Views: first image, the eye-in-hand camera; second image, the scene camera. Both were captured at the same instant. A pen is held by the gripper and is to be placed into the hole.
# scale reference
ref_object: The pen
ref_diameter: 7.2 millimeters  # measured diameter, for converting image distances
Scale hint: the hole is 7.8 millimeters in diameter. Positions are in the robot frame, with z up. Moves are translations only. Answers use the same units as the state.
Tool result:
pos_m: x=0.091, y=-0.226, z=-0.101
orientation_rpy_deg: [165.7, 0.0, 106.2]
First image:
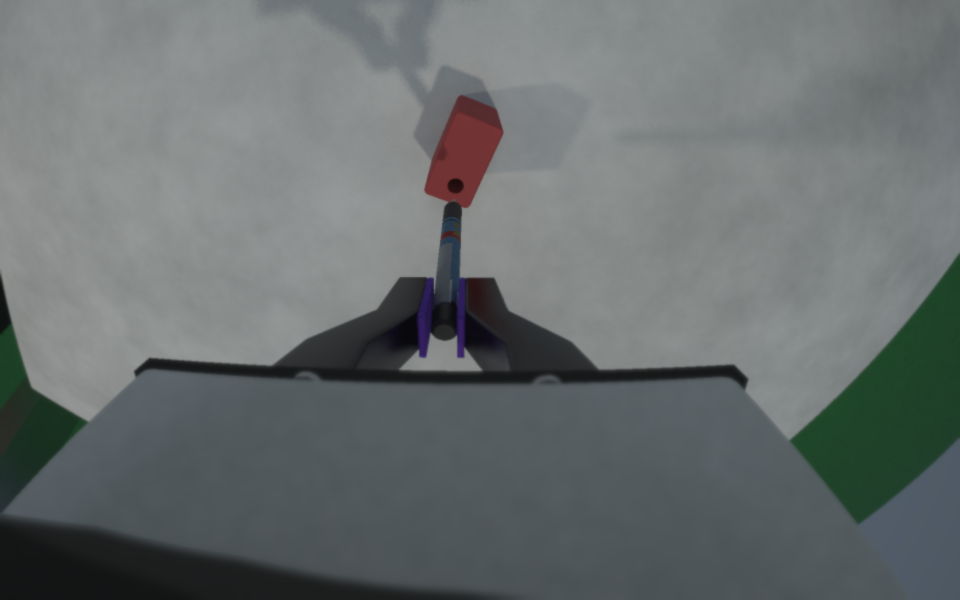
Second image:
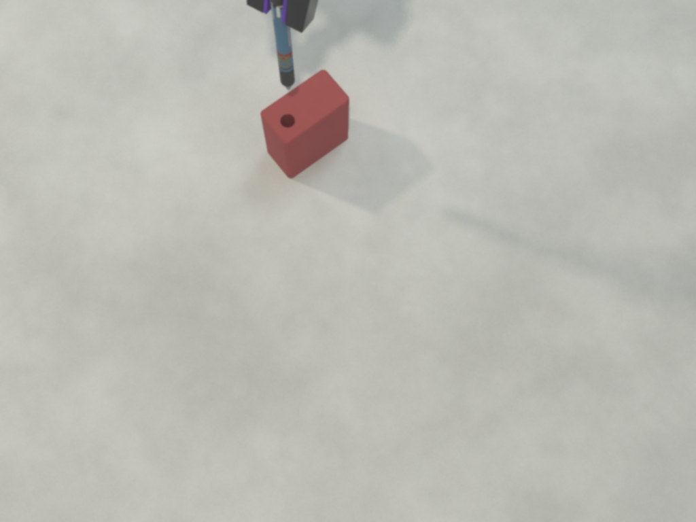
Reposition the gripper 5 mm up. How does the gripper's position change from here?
x=0.000, y=0.000, z=0.005
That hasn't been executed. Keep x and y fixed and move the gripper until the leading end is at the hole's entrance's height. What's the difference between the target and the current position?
x=0.000, y=0.000, z=-0.027
